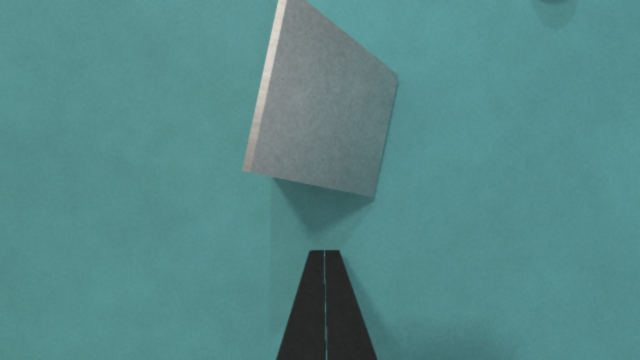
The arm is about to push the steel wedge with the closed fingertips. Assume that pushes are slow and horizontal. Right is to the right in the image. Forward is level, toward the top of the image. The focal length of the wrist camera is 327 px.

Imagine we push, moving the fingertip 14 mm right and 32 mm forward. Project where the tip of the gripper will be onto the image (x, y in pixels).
(364, 166)

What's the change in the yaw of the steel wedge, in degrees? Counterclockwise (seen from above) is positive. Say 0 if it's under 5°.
19

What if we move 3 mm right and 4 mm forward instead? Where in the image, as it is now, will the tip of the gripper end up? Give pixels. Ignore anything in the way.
(333, 244)
